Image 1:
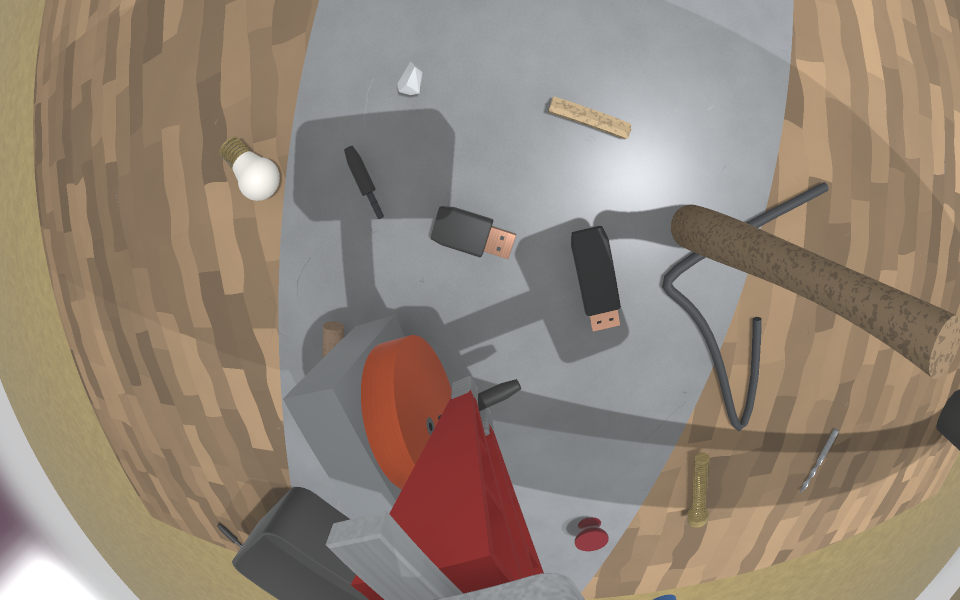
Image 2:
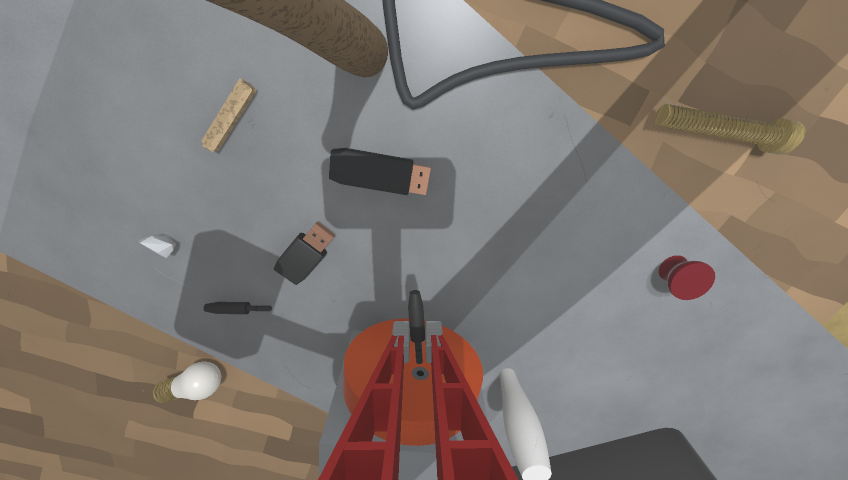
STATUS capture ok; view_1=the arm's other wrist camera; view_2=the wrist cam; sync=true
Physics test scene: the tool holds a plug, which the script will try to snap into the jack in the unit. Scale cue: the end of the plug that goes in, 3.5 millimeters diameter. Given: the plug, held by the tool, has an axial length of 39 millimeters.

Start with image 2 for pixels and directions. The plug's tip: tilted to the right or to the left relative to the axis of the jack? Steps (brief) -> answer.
Tip at (419, 362)
30 mm back along its center line: (415, 309)
If it were straight, that would be at (427, 312)
The difference has a component of 11.7 px to the left
At about 2.14 px/mm, that's 11.7 / 2.14 = 5.5 mm
Its back end leans asin(5.5 / 30) = 11° that way, so its tip points to the right
Answer: right
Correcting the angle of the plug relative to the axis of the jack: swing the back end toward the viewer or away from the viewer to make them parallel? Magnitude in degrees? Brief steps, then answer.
Tip at (419, 362)
30 mm back along its center line: (415, 309)
If it were straight, that would be at (427, 312)
The difference has a component of 2.8 px away from the viewer
At about 1.24 px/mm, that's 2.8 / 1.24 = 2.3 mm
Its back end leans asin(2.3 / 30) = 4° that way, so its tip points toward the viewer
Answer: 4 degrees toward
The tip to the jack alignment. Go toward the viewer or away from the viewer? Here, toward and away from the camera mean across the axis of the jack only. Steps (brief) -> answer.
Image 2: tip at (419, 362), jack at (420, 373)
Image 1: tip at (439, 419), jack at (430, 426)
Let g be the gap along the axis, d the offset away from image 2's camera, and s the offset to the right in image 2
s ≈ -1.2 mm
In image 2 it looks 4.9 mm out along the axis: 0.72 g + 0.7 d = 4.9
In image 1 it looks 4.4 mm out along the axis: 0.93 g + 0.34 d + 0.17 s = 4.4
Solving: g = 3.8 mm, d = 3.1 mm
Answer: toward
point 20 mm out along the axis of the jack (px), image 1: (473, 418)
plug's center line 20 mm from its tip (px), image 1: (479, 402)
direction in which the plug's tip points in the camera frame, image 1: [-0.88, 0.45, 0.15]
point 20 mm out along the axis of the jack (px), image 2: (425, 341)
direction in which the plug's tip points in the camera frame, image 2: [0.05, 0.95, 0.31]
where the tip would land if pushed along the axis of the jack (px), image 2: (418, 368)
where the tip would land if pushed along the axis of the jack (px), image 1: (431, 421)
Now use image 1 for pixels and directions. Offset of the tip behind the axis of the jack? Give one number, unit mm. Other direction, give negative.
2.1
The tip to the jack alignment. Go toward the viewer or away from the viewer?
toward
